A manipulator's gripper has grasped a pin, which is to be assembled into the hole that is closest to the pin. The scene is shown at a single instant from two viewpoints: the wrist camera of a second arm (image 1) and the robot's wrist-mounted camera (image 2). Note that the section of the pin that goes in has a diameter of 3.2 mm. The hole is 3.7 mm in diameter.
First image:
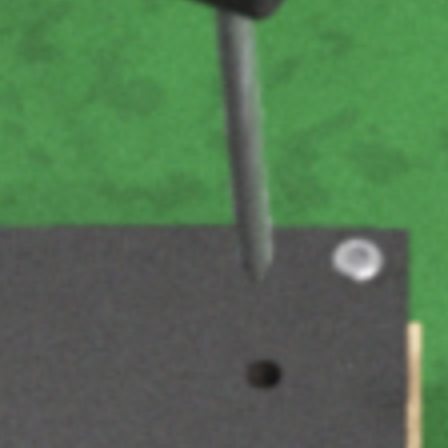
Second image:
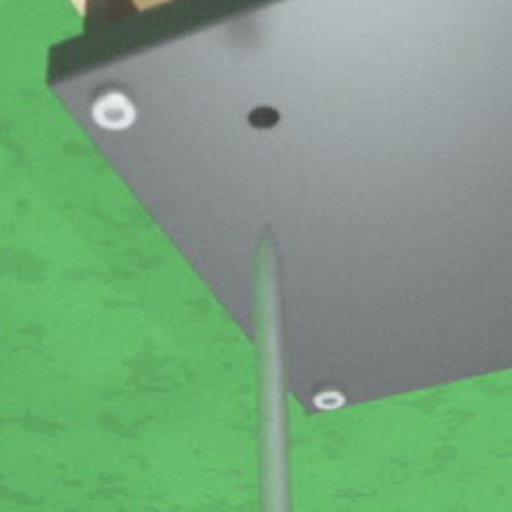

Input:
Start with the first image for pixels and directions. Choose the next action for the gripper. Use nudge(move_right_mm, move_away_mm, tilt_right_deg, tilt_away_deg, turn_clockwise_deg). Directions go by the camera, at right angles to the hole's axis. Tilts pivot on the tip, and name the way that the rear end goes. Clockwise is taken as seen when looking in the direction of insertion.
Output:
nudge(0.1, 0.0, 1, 0, 0)
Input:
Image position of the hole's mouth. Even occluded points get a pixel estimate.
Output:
[264, 374]
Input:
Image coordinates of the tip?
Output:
[257, 287]
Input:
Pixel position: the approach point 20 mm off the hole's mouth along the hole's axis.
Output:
[255, 253]
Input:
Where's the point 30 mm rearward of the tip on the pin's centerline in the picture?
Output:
[238, 70]
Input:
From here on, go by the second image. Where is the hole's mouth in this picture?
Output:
[263, 117]
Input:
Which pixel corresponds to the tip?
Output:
[267, 223]
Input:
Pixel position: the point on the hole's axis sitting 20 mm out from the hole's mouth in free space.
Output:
[267, 262]
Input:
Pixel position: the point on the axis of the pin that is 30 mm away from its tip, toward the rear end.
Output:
[274, 475]
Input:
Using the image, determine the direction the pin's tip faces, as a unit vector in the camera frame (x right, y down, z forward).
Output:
[0.00, -0.89, 0.46]
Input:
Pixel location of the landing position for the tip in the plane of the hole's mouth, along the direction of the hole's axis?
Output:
[264, 118]
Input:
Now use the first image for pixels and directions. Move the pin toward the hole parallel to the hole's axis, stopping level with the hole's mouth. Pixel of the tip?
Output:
[263, 374]
